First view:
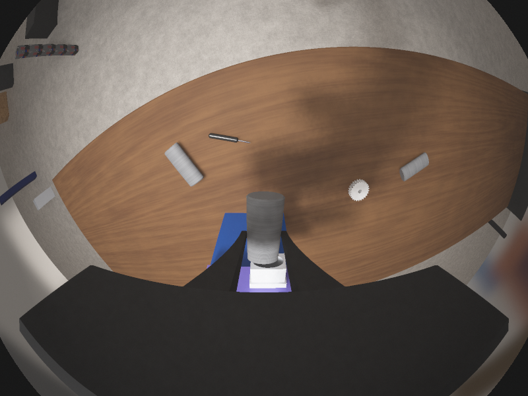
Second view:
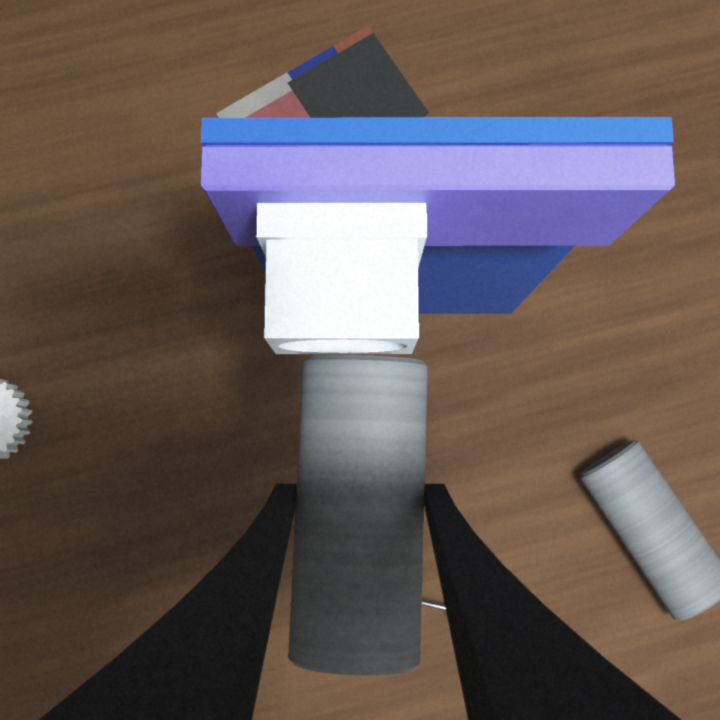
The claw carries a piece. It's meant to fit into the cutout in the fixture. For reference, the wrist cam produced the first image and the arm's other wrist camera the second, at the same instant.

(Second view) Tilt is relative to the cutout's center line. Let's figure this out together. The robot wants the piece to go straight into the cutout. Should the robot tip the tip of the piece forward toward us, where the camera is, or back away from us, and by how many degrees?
Back away from us, 2 degrees.

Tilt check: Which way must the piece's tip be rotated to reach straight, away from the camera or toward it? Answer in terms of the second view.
The tip must be rotated 2° away from the camera.

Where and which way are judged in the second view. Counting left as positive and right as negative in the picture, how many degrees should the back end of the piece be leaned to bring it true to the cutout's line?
-2°

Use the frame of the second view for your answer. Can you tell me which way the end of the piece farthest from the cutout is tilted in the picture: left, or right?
Left

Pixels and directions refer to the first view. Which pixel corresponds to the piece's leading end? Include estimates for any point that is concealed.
(262, 258)

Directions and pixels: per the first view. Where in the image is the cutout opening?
(268, 261)

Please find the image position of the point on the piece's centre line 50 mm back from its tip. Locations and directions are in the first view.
(264, 216)

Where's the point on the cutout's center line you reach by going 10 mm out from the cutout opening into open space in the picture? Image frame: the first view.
(268, 254)

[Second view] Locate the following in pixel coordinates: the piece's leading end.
(365, 359)

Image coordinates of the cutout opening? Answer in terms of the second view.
(342, 346)

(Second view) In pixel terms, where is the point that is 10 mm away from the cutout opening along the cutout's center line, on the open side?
(342, 388)

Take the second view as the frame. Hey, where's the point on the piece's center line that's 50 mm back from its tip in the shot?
(357, 574)

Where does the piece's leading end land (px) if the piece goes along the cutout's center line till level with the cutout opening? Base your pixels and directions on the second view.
(365, 346)

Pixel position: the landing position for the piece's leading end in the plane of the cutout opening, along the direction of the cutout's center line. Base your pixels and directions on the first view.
(262, 260)

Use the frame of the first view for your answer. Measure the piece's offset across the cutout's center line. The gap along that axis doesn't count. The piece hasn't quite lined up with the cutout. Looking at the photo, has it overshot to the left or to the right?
It has overshot to the left.
